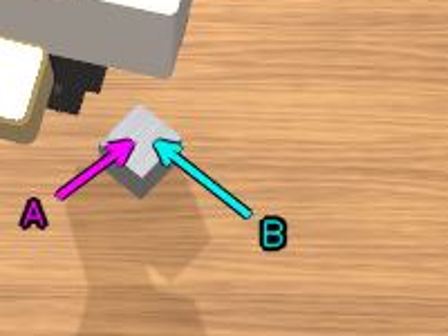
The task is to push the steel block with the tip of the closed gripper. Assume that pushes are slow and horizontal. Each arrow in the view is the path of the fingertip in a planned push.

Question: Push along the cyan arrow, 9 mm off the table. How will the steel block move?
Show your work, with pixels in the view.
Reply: The push goes from [247, 214] to [158, 144].
In the view, it goes mostly left.
The center of mass is at [140, 152].
The push's line passes above the center of mass.
Pushing left, above the center of mass, turns it counterclockwise.
Answer: It slides, and turns counterclockwise by about 30° (seen from above).
